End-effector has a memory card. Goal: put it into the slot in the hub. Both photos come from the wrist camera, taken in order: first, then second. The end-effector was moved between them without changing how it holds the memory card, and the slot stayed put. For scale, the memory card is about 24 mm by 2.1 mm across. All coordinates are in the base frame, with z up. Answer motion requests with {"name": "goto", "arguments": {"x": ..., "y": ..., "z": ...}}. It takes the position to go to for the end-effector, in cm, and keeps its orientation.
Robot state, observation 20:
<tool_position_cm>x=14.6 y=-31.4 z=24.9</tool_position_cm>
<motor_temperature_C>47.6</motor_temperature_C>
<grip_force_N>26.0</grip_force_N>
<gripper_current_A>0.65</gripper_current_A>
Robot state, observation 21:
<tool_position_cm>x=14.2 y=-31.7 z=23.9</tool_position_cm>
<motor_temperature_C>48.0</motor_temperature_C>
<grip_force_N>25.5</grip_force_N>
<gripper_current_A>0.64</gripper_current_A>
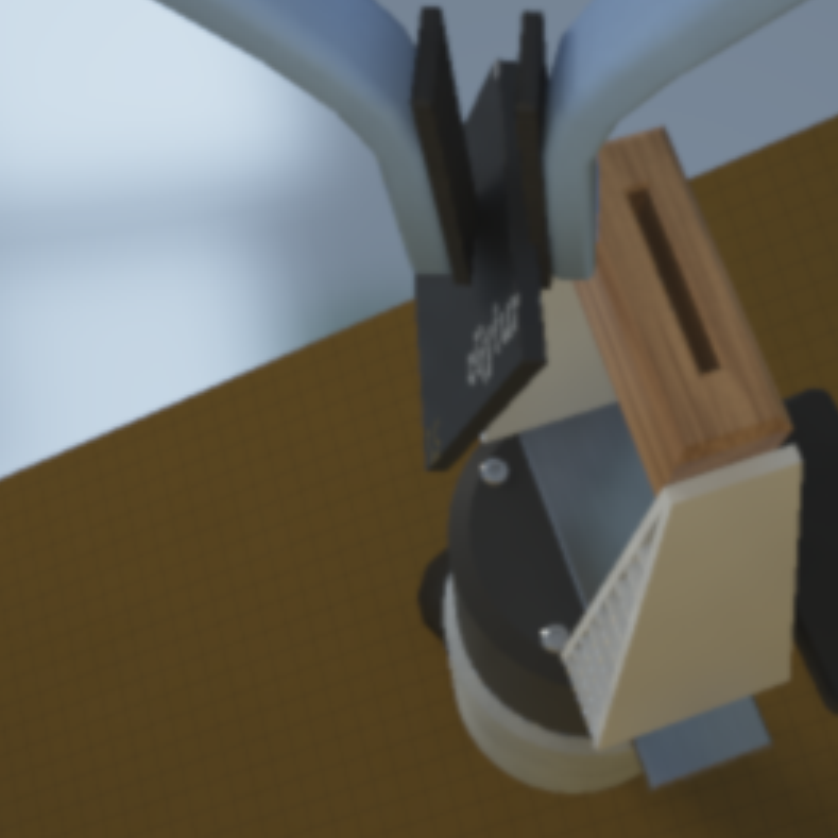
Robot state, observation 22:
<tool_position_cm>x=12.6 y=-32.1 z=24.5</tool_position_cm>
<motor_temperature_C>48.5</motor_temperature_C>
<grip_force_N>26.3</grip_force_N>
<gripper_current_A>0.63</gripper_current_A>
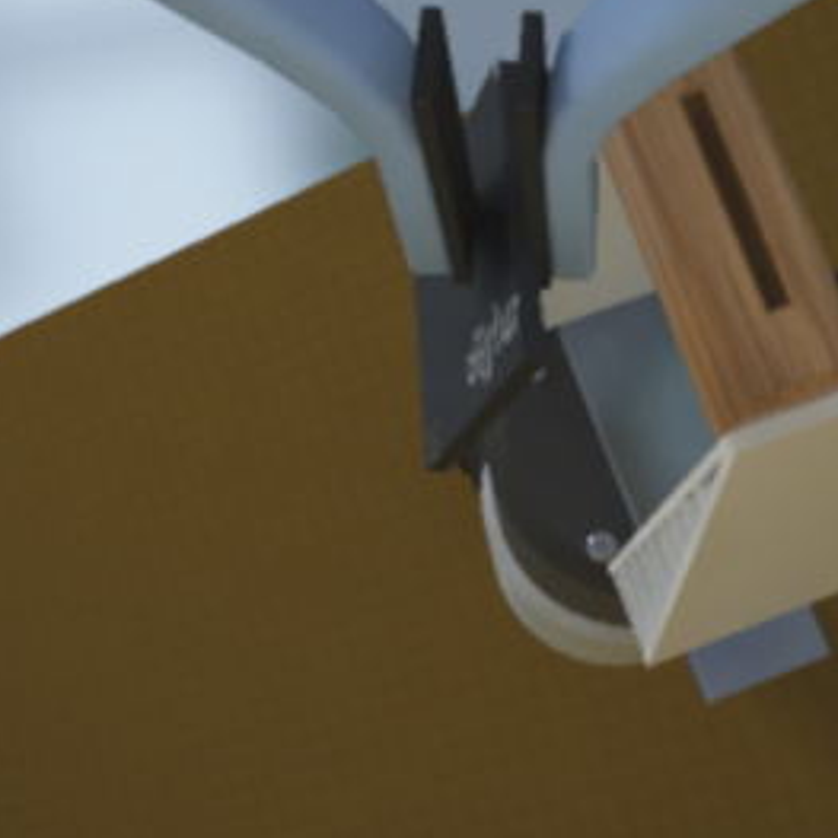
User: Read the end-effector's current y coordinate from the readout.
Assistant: -32.1

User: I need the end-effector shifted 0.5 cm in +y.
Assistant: {"name": "goto", "arguments": {"x": 12.6, "y": -31.6, "z": 24.5}}

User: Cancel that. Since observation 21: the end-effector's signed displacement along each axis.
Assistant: x=-1.6 y=-0.4 z=0.6
